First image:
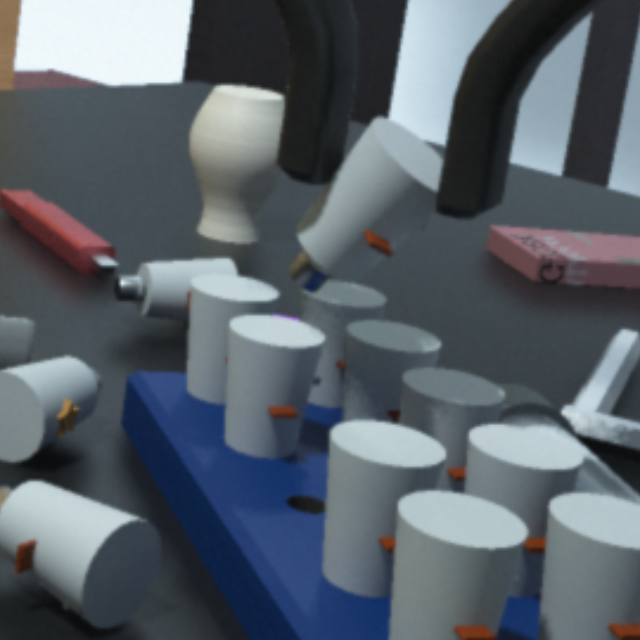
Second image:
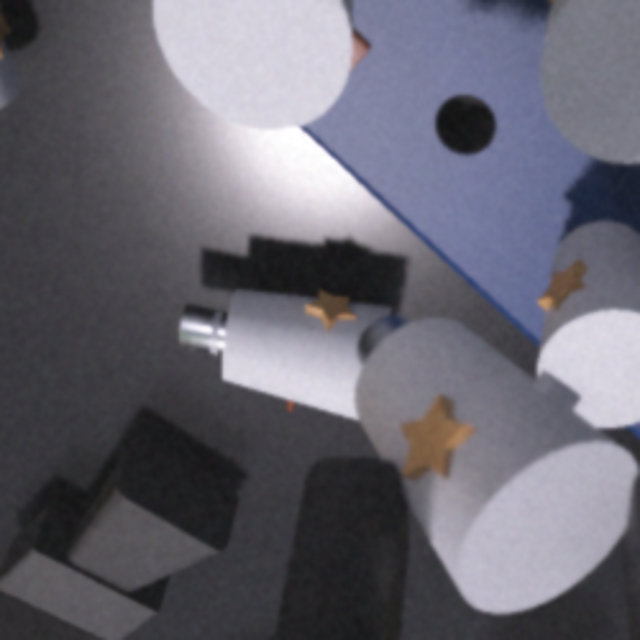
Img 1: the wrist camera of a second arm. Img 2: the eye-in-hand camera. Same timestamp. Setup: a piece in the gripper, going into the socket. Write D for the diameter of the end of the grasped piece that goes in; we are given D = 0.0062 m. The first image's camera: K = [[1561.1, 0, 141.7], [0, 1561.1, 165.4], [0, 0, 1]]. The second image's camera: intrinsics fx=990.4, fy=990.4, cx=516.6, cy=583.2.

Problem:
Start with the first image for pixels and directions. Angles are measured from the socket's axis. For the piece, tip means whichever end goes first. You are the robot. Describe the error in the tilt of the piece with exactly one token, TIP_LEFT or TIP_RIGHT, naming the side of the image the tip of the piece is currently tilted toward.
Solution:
TIP_LEFT

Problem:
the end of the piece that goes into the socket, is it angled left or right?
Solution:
left

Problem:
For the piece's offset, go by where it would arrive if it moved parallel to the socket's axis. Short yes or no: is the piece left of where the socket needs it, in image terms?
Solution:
Yes

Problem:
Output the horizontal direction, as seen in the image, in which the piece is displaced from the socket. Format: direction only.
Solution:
left

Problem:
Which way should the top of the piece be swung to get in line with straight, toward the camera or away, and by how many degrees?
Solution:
Away from the camera, 12°

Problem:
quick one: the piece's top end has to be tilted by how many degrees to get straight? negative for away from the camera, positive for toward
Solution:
-12°

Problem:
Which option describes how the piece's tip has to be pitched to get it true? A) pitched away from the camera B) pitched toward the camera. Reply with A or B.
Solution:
B
